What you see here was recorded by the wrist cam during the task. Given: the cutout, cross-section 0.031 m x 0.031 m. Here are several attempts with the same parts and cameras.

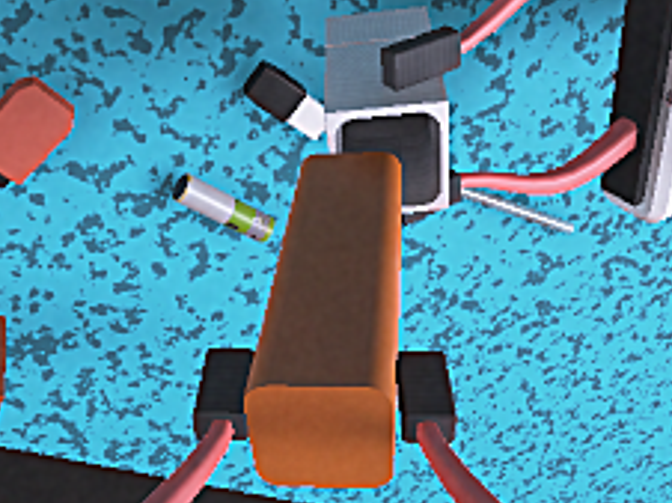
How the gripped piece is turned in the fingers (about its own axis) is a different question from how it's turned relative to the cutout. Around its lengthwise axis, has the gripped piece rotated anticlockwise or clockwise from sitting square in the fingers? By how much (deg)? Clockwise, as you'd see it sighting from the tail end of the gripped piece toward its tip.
Anticlockwise, 4.6°
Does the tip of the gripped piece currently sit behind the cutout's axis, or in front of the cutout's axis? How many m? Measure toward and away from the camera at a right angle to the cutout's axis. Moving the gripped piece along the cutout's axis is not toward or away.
Behind, 0.0100 m
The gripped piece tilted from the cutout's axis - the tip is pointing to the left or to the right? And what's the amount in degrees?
Right, 4.4°
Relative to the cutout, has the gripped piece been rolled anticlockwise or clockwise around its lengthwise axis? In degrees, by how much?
Clockwise, 2.6°
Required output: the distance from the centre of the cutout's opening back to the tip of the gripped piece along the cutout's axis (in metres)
0.0018 m

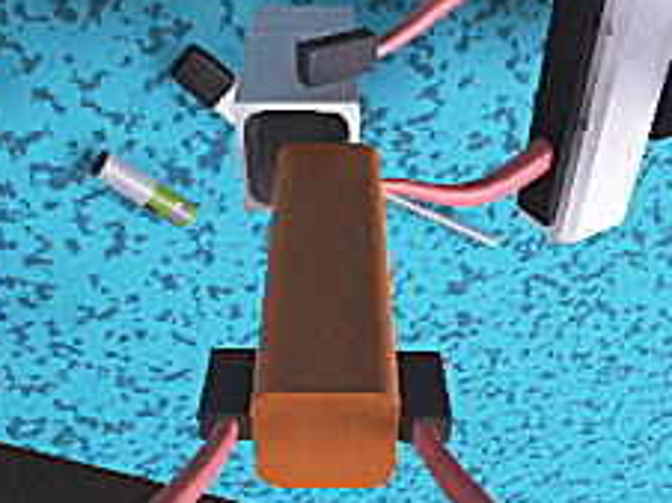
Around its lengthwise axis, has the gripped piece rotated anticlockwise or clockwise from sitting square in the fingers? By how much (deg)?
0.0°
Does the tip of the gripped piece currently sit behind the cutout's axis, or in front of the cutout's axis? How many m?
Behind, 0.0087 m
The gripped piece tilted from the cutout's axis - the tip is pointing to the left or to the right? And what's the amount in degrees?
0.0°
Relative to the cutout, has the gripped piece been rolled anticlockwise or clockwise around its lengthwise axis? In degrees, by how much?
Clockwise, 1.0°
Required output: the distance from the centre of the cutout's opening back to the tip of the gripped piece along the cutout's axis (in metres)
0.0007 m

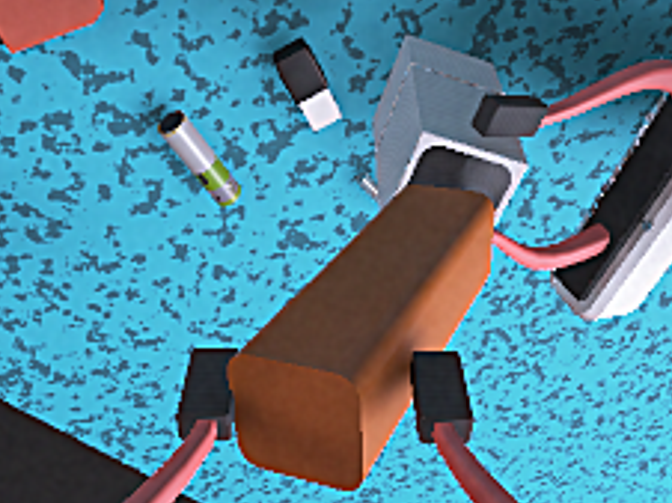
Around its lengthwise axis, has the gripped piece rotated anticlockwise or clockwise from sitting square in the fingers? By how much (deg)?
Anticlockwise, 4.0°
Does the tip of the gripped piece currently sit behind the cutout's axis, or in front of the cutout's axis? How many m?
Behind, 0.0034 m
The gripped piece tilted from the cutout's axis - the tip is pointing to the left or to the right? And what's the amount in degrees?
Right, 21.1°
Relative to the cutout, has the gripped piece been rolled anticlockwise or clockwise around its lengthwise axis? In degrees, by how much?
Anticlockwise, 23.2°
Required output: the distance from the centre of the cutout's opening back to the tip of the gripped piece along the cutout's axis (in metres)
0.0147 m

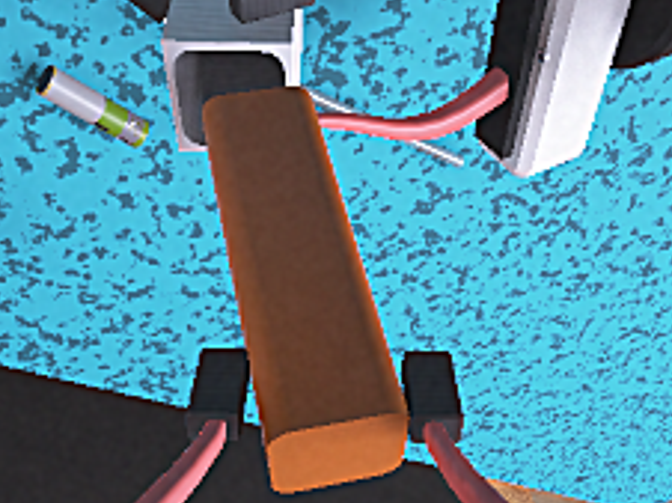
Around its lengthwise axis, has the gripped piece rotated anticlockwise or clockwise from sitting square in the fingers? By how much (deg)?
Clockwise, 0.3°
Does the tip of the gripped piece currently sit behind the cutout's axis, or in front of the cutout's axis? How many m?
Behind, 0.0028 m
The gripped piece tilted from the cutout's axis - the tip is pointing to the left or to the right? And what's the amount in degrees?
Left, 13.9°
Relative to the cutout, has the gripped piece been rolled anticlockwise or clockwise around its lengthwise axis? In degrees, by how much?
Anticlockwise, 0.5°
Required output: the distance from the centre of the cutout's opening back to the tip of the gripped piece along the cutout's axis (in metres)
0.0098 m

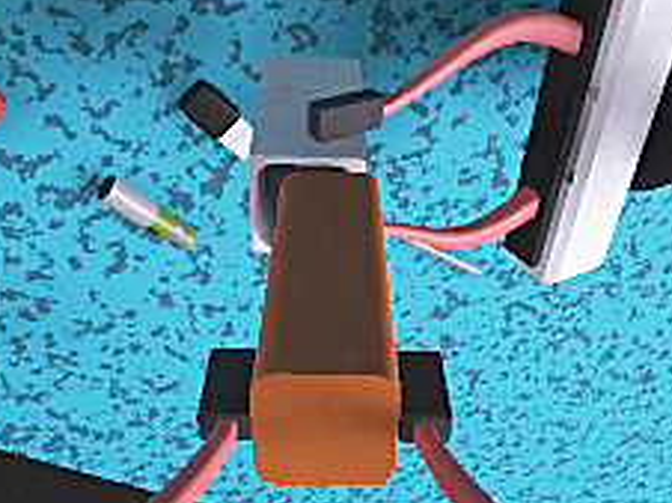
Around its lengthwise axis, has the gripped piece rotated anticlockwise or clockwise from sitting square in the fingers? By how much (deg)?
0.0°
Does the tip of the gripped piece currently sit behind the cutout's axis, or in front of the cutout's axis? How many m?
In front, 0.0006 m
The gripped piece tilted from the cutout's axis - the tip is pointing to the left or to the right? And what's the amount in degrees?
Right, 0.5°
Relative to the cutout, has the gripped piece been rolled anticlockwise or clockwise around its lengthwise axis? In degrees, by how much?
Anticlockwise, 1.7°
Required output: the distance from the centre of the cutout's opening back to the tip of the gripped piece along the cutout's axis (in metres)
0.0061 m

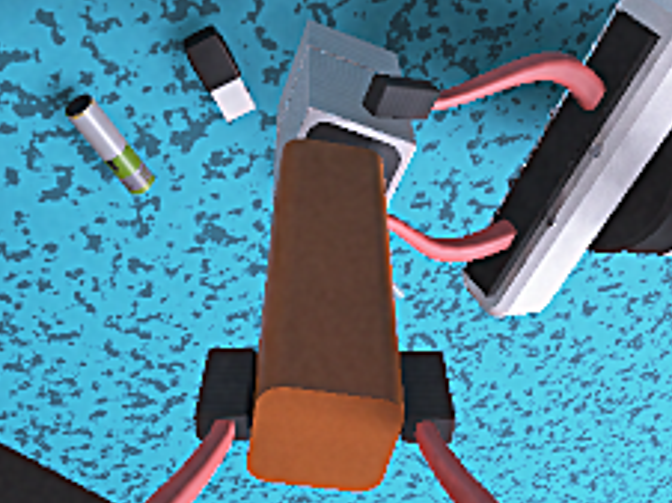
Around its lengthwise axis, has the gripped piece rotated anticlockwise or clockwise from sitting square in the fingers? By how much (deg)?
Clockwise, 9.3°
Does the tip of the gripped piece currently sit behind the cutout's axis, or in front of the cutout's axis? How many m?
In front, 0.0018 m
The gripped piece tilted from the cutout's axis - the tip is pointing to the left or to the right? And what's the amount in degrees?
Right, 1.6°
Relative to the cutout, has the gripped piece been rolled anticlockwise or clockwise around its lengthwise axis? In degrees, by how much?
Anticlockwise, 10.8°
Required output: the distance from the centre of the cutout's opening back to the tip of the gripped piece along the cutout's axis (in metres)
0.0103 m

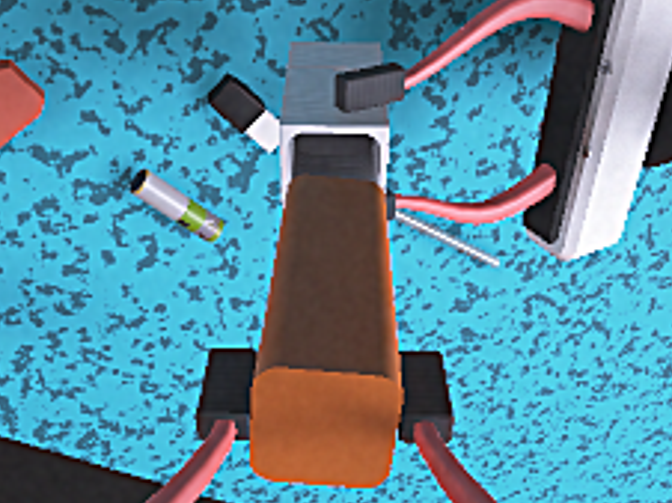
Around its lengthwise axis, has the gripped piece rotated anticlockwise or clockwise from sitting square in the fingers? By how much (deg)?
Clockwise, 4.3°
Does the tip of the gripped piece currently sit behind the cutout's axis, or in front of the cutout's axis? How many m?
Behind, 0.0030 m
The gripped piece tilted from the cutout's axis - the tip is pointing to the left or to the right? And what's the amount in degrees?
Right, 0.8°
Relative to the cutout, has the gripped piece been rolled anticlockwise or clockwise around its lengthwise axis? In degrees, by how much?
Clockwise, 4.2°
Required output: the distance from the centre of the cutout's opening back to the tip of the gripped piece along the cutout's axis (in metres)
0.0252 m

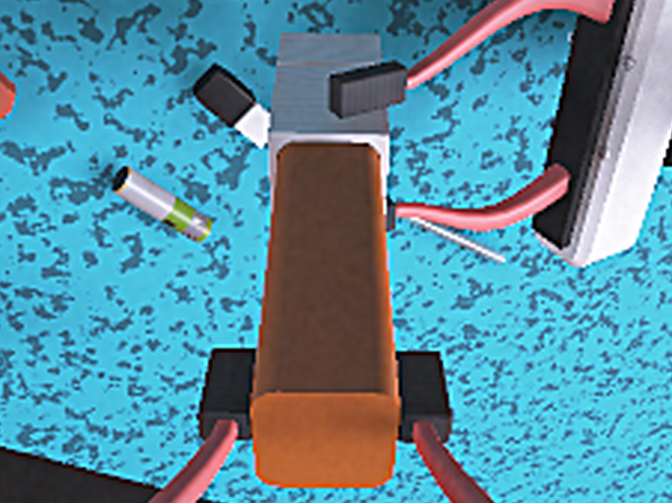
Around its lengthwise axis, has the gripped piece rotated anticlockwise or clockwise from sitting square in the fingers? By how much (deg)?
0.0°
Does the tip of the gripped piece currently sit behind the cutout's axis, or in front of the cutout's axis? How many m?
0.0000 m
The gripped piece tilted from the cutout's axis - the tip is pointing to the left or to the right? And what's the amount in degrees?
0.0°
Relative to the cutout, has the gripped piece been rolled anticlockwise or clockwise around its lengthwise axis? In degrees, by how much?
0.0°
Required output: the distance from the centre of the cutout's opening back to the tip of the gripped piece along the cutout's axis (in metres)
0.0002 m
